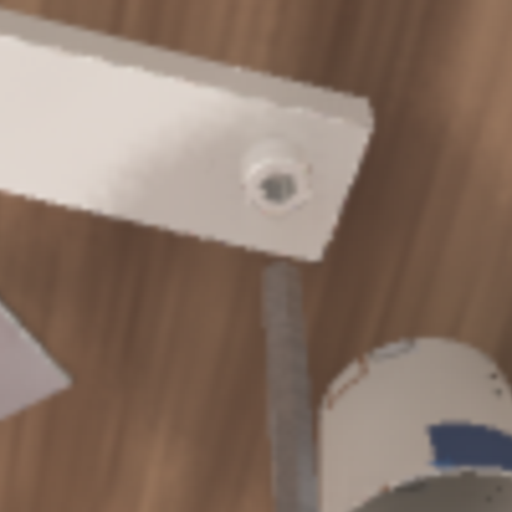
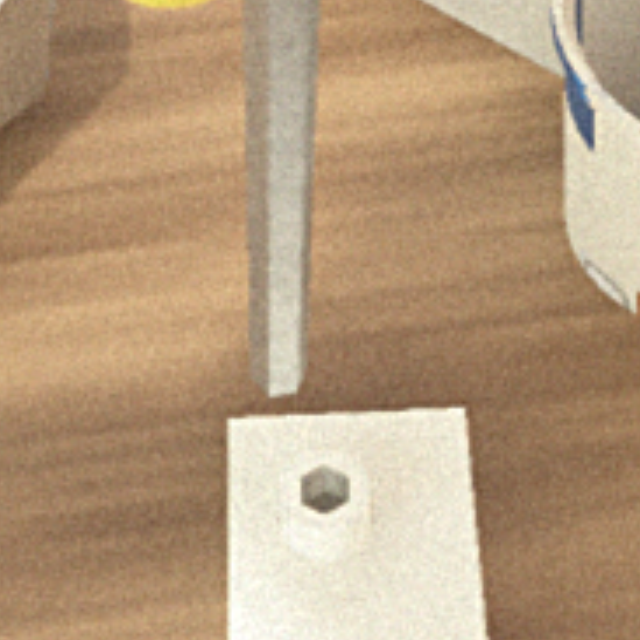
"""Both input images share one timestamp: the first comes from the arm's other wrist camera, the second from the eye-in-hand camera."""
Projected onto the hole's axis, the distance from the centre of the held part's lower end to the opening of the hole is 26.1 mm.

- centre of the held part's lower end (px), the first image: (281, 274)
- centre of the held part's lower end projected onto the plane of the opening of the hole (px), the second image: (292, 512)
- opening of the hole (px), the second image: (324, 489)
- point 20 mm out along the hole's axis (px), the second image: (318, 385)
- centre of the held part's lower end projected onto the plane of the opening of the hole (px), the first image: (269, 165)
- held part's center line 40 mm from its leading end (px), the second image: (281, 59)
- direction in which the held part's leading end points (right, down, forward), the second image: [-0.03, 0.61, 0.79]
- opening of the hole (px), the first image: (278, 188)
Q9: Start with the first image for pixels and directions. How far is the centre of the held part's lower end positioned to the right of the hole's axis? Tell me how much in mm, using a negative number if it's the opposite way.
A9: -1
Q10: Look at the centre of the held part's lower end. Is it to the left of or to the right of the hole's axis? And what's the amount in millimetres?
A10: left, 1 mm
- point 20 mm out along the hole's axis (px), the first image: (287, 270)
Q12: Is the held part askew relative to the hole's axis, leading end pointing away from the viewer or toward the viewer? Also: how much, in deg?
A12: toward, 2.8 degrees
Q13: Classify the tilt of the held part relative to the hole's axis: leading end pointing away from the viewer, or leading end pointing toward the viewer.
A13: toward
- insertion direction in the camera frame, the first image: [0.01, -0.42, 0.91]
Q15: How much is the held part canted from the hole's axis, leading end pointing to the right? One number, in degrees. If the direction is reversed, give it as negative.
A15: 1.5
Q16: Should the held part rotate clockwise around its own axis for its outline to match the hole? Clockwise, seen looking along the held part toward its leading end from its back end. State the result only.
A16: no
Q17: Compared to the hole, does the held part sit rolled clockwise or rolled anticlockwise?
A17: clockwise
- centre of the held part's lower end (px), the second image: (278, 374)
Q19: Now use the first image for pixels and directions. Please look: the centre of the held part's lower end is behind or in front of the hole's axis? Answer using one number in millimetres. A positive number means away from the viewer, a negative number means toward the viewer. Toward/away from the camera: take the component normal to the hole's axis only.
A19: -4
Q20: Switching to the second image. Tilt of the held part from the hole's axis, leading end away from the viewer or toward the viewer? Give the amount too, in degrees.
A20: away, 0.4 degrees
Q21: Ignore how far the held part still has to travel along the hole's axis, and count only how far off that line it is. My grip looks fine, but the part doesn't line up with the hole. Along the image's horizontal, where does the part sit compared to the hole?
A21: To the left of it.
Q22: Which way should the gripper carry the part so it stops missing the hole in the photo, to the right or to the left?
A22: It should carry it to the right.
